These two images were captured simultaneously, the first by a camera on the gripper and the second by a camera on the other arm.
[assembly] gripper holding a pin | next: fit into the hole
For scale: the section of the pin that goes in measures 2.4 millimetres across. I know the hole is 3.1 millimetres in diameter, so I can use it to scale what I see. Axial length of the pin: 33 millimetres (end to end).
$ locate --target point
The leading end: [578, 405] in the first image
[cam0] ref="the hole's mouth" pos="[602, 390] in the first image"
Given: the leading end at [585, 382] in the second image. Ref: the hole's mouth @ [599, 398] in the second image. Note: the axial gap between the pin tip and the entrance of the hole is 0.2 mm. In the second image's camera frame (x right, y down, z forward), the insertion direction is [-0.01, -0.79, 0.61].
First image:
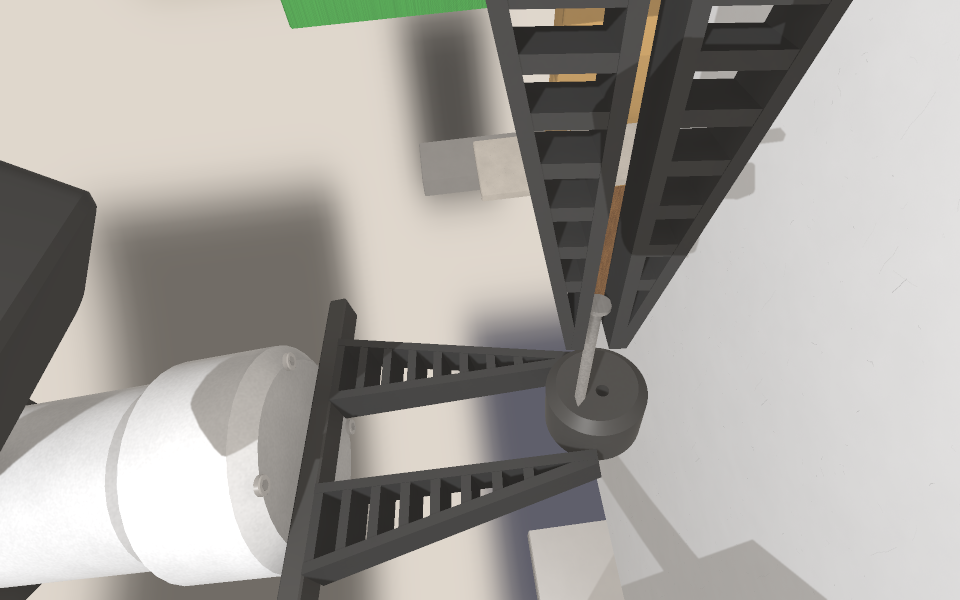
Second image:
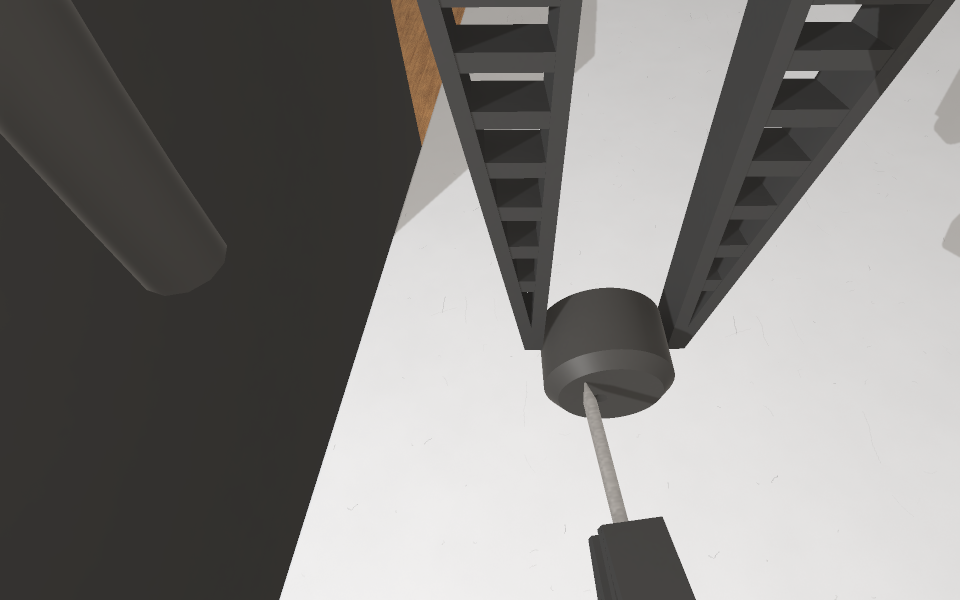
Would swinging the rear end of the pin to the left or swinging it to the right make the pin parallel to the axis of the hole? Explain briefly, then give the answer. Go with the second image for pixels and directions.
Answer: Leading end at [585, 382]
20 mm back along its center line: [614, 498]
If it were straight, that would be at [600, 496]
The difference has a component of 13.4 px to the right
At about 6.5 px/mm, that's 13.4 / 6.5 = 2.1 mm
Its rear end leans asin(2.1 / 20) = 6° that way, so its leading end points to the left
Final answer: left
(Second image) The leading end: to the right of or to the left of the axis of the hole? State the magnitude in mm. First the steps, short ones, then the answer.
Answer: Leading end at [585, 382], hole at [599, 398]
Gap along the axis ≈ 0.2 mm
Pushed straight in, it lands at [585, 382]
Its miss has a component of 11.7 px to the left
Scale that way ≈ 5.58 px/mm
Offset = 11.7 / 5.58 = 2.1 mm
Final answer: left, 2.1 mm
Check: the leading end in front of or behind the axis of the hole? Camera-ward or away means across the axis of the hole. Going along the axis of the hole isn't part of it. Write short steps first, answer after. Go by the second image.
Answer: The second image: leading end at [585, 382], hole at [599, 398]
The first image: leading end at [578, 405], hole at [602, 390]
Let g be the gap along the axis, d the offset away from the second image's camera, and s the offset to the right in the second image
s ≈ -2.1 mm
In the second image it looks -2.9 mm out along the axis: 0.89 g + 0.45 d = -2.9
In the first image it looks -4.8 mm across the axis (right is positive): 0.86 d - 0.51 s = -4.8
Solving: g = 0.2 mm, d = -6.8 mm
Final answer: in front
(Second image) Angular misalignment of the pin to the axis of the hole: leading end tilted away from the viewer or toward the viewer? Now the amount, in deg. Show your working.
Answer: If it were straight, the pin would be seen about 61° from end-on
It's seen about 68° from end-on
Its rear end leans 68 - 61 = 7° away from the viewer, so its leading end points toward the viewer
Final answer: toward, 7°
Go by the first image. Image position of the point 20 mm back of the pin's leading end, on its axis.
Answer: [589, 347]
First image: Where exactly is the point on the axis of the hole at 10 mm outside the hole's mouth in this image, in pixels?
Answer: [606, 367]
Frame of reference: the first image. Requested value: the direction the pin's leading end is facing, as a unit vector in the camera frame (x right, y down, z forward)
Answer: [0.01, 0.73, 0.69]
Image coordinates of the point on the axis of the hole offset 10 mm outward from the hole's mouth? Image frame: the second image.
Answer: [607, 449]
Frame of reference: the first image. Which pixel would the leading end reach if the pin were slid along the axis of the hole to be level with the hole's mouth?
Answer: [578, 406]
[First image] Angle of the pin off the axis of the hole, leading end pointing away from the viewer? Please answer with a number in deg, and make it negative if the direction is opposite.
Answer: -8
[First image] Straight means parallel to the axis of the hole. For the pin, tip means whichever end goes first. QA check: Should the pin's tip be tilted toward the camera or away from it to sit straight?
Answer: The tip should be tilted 8° away from the camera.
